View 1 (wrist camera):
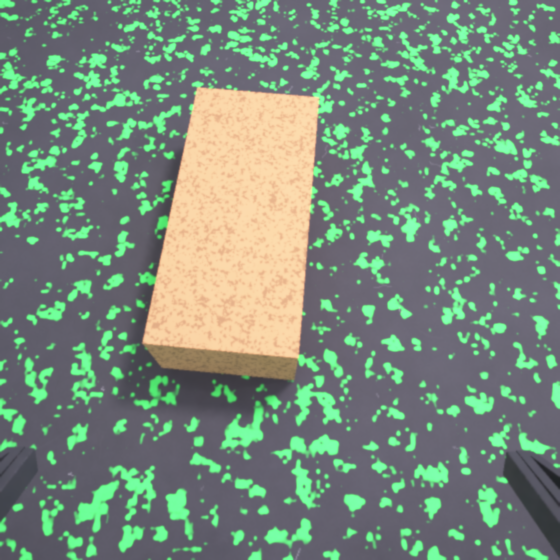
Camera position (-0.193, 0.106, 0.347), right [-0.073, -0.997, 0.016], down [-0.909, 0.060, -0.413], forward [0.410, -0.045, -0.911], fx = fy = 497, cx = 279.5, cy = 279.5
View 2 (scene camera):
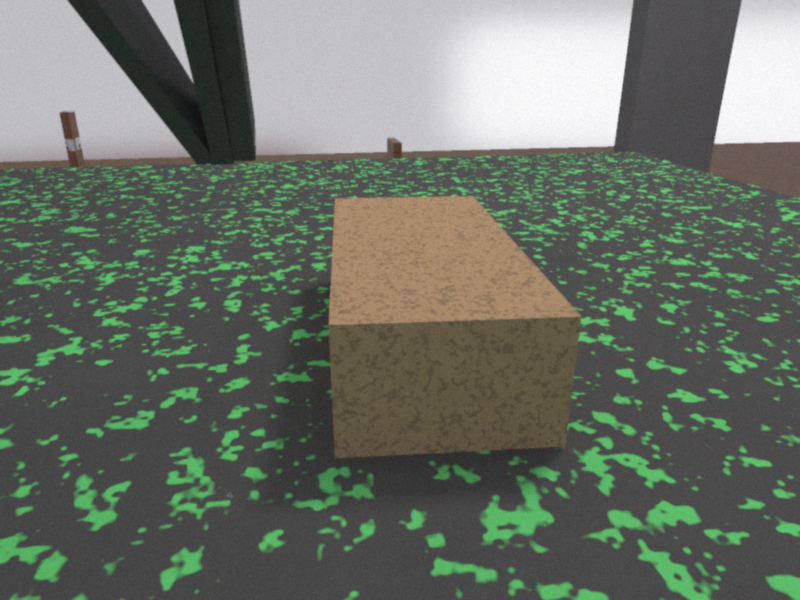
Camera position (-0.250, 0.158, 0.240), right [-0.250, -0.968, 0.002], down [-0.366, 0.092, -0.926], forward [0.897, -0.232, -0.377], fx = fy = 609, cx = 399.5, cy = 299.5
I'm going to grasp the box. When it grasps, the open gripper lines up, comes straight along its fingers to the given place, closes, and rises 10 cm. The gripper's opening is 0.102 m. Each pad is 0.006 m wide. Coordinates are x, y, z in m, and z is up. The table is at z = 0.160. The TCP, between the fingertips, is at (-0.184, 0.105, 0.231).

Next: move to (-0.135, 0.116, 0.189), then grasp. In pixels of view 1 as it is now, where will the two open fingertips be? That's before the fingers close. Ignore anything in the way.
(80, 315) and (382, 318)

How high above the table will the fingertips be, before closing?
0.029 m

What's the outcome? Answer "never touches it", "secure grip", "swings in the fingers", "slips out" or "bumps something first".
secure grip
